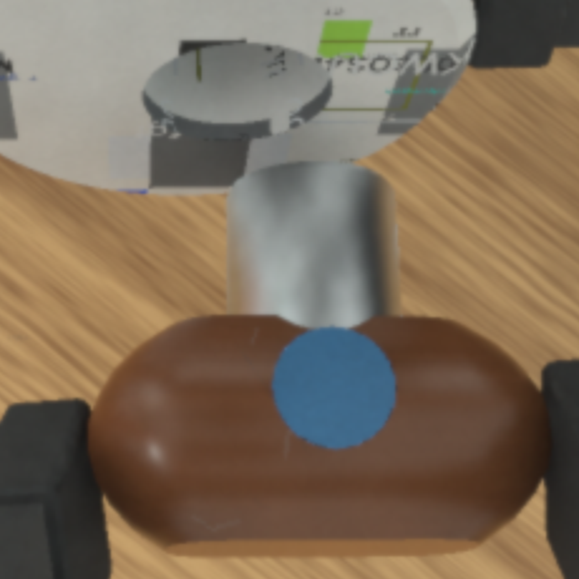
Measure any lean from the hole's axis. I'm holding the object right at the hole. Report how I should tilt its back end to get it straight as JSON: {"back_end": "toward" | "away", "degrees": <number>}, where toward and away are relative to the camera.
{"back_end": "toward", "degrees": 4}

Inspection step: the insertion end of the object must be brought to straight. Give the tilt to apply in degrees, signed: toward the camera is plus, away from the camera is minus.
-4°

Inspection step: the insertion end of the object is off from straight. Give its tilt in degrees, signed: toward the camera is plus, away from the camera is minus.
4°

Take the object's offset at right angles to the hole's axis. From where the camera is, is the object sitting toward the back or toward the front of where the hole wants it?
back

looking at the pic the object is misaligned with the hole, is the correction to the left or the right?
to the left

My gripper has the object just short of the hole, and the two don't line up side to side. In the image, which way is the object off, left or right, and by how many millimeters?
Right, 7.0 mm

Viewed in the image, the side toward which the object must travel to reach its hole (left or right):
Left

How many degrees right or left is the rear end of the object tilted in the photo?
3° left.

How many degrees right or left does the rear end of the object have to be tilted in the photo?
3° right.

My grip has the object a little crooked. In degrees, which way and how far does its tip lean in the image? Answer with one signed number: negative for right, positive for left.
-3°
